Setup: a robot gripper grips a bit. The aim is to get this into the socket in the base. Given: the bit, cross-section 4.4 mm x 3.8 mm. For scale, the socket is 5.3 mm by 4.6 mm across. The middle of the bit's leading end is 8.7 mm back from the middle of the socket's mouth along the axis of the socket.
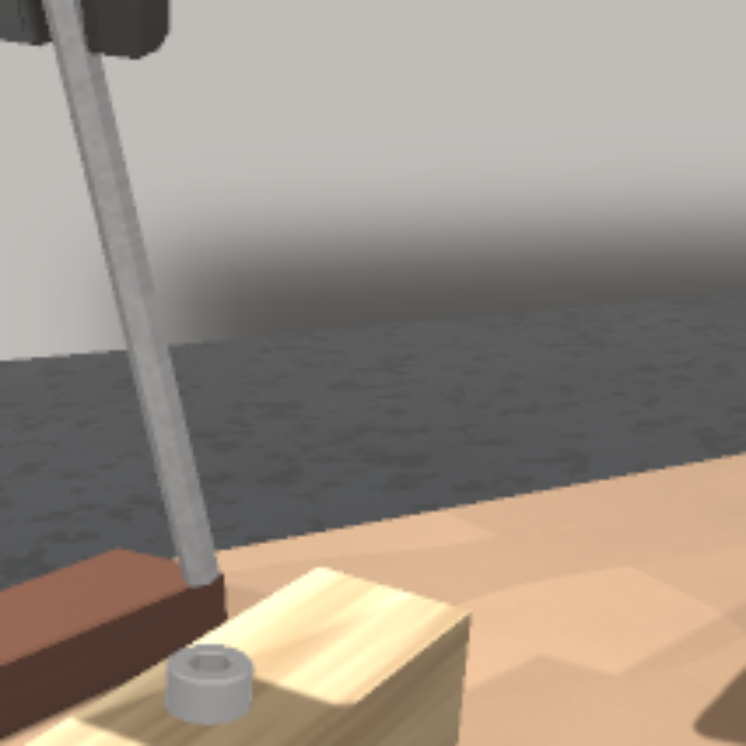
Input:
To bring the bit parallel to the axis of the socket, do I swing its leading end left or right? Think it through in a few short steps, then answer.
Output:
Leading end at (201, 578)
50 mm back along its center line: (104, 167)
If it were straight, that would be at (226, 149)
The difference has a component of 118.2 px left
At about 9.65 px/mm, that's 118.2 / 9.65 = 12.2 mm
Its back end leans asin(12.2 / 50) = 14° that way, so its leading end points right
=> Left
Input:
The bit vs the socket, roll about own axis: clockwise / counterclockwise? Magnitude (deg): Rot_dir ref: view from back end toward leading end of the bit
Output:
Can't tell exactly from this view: probably between 7° clockwise and 36° counterclockwise. A closer look or another angle would help.
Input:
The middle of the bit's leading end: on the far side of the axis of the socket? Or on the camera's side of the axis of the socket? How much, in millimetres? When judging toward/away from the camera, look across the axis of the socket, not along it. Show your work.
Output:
Leading end at (201, 578), socket at (210, 661)
Gap along the axis ≈ 8.7 mm
Pushed straight in, it lands at (198, 646)
Its miss has a component of 14.6 px away from the camera
Scale that way ≈ 3.91 px/mm
Offset = 14.6 / 3.91 = 3.7 mm
=> Far side, 3.7 mm
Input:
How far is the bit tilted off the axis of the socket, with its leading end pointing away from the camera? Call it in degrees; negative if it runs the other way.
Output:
+8
